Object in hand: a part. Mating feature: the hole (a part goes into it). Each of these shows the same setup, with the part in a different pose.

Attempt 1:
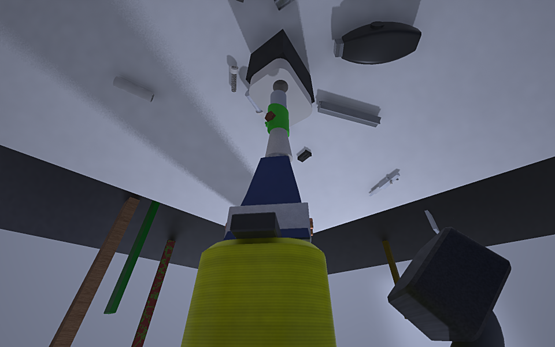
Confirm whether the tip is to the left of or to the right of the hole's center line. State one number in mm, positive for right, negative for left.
-1.7
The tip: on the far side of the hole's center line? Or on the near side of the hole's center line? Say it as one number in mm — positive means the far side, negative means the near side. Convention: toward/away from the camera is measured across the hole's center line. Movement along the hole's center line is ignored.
+0.1
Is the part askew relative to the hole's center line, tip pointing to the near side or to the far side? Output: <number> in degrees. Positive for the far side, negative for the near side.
-12.7
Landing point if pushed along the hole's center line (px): [278, 87]

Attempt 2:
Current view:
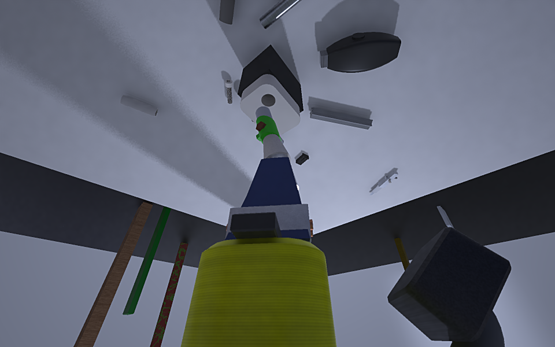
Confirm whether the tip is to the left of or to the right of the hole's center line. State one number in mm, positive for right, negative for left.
-4.3
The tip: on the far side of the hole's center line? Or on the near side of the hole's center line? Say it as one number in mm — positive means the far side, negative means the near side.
+1.1
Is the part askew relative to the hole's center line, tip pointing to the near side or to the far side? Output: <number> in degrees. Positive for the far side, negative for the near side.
+2.1
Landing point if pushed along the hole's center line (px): [263, 101]

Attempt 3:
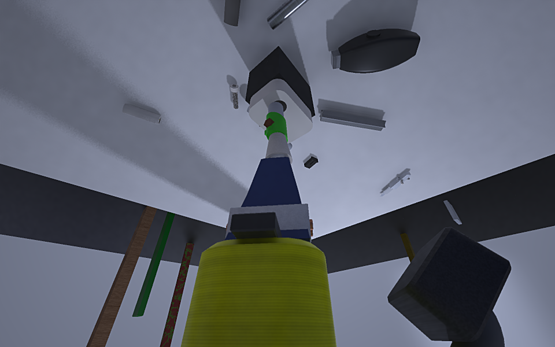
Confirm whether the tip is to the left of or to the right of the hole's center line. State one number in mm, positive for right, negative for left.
-3.1
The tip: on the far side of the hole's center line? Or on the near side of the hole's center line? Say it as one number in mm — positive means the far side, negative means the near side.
+0.6
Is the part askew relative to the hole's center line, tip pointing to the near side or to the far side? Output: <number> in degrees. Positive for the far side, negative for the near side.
-1.9
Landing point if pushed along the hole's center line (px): [275, 107]

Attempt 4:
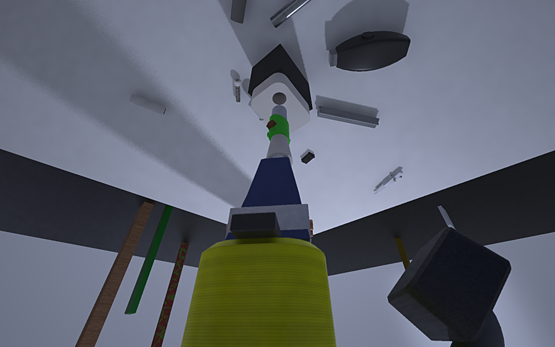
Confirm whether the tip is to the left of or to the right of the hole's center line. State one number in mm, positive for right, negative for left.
0.0
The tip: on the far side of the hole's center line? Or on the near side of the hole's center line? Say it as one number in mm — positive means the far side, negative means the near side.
0.0
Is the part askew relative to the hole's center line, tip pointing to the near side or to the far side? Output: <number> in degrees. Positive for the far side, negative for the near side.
0.0
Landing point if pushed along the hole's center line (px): [279, 98]

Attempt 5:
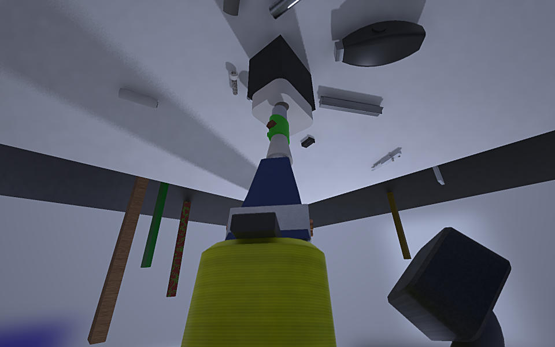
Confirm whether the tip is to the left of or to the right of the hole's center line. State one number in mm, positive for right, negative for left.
-2.2
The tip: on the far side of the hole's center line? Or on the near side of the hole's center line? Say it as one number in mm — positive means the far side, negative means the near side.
+0.1
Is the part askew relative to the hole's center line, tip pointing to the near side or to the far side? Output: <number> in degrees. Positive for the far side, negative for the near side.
+12.1
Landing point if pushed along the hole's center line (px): [279, 107]

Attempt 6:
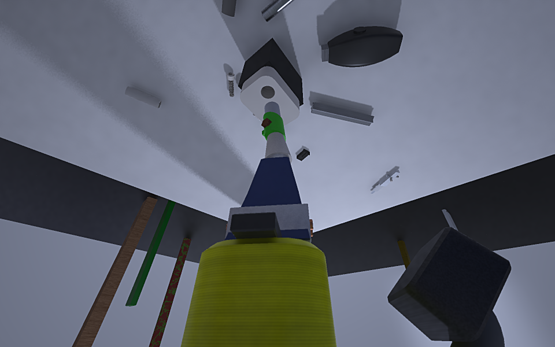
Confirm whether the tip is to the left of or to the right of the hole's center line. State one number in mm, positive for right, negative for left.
+5.0
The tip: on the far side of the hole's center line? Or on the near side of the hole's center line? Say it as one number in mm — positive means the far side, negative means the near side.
-0.9
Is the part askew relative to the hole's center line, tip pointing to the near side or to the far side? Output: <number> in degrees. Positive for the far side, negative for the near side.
-1.6
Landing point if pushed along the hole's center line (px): [273, 92]

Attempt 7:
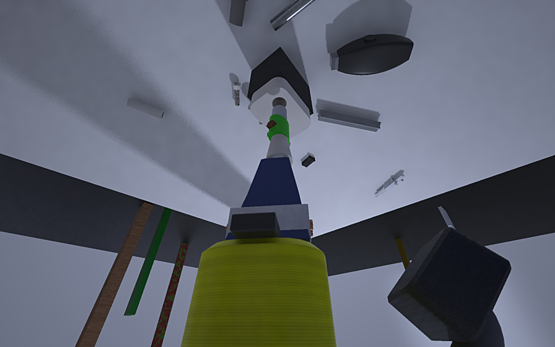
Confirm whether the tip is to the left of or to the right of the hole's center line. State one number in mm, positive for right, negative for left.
0.0
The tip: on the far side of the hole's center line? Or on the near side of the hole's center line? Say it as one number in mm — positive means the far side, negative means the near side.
0.0
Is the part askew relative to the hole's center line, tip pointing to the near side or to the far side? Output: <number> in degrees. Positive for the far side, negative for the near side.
0.0
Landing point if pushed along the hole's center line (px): [279, 103]

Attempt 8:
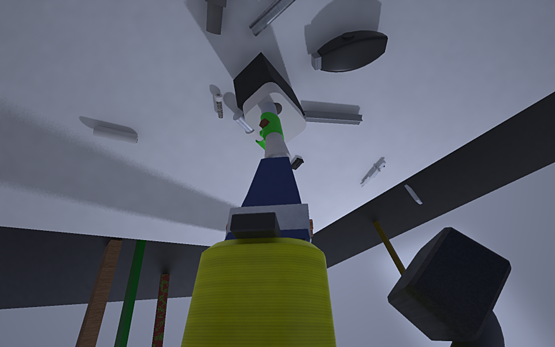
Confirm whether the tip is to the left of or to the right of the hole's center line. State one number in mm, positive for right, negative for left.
-5.1
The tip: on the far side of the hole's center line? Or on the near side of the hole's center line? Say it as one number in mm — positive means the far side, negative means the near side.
-4.2
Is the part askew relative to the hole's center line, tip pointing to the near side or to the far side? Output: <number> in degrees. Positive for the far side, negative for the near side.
-3.0
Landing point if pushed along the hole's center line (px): [268, 107]
